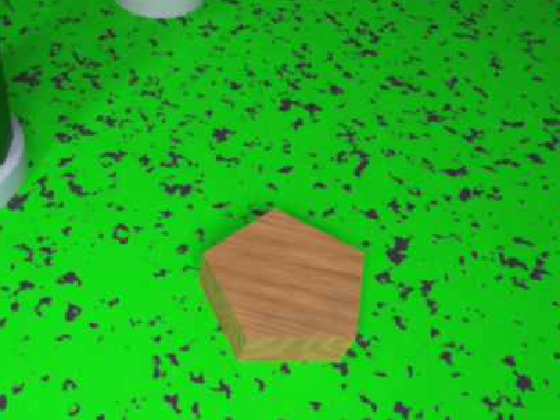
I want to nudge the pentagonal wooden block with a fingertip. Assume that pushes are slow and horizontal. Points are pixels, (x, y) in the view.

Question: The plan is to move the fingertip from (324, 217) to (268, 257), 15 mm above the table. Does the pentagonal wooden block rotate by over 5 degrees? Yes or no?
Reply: Yes
